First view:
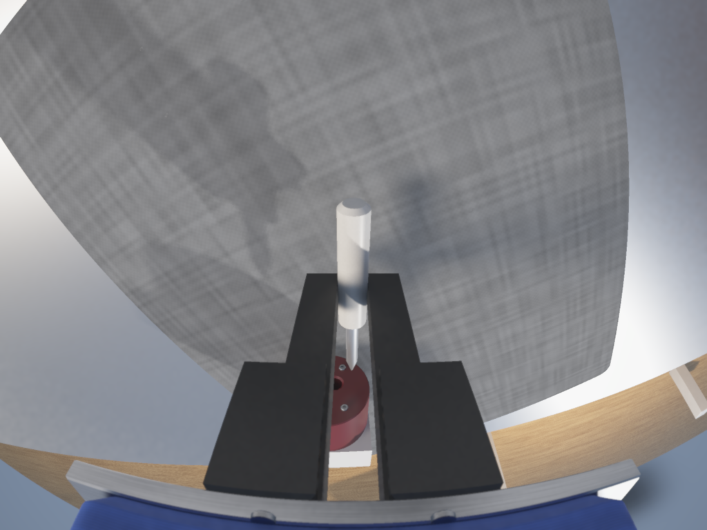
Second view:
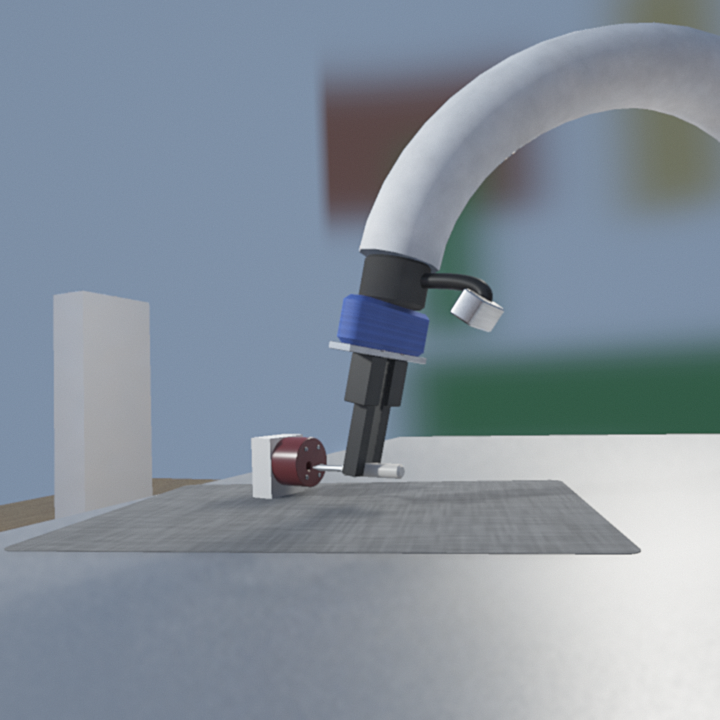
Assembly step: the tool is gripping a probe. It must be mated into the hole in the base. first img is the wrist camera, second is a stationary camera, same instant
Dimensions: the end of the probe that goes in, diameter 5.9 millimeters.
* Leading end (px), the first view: (351, 369)
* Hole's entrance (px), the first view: (334, 383)
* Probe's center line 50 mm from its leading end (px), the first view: (352, 302)
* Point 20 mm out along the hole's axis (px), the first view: (334, 361)
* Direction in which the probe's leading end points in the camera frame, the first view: [-0.01, 0.79, 0.61]
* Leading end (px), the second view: (313, 467)
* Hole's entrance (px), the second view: (309, 466)
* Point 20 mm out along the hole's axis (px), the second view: (325, 466)
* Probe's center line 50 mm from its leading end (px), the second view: (355, 469)
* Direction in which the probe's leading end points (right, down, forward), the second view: [-0.82, 0.07, 0.57]
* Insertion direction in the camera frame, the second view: [-0.82, 0.07, 0.57]
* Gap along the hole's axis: 13 mm
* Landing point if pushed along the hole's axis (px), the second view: (302, 466)
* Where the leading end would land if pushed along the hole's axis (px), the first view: (351, 382)

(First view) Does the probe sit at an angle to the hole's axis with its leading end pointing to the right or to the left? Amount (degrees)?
0°
